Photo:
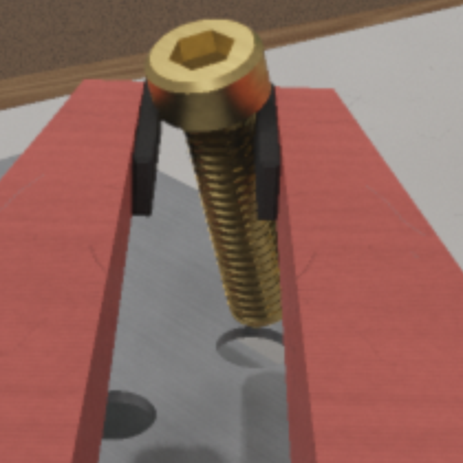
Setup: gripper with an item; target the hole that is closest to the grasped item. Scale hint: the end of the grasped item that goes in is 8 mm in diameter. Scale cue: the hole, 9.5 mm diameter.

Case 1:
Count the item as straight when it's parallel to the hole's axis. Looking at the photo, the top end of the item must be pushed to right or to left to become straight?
right
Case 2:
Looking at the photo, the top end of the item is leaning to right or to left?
left
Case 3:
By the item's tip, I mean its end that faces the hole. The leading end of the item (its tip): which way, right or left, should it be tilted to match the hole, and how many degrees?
Left, 11.8°
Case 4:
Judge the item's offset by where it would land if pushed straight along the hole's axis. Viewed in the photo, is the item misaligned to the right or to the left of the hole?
Right
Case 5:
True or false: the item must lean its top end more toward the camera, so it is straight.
False
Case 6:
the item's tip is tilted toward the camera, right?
no
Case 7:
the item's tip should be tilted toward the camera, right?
yes
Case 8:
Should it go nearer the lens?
No
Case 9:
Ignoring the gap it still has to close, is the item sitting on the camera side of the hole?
Yes
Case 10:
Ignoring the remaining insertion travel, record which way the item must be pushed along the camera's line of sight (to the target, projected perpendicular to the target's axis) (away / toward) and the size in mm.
Away, 4.7 mm
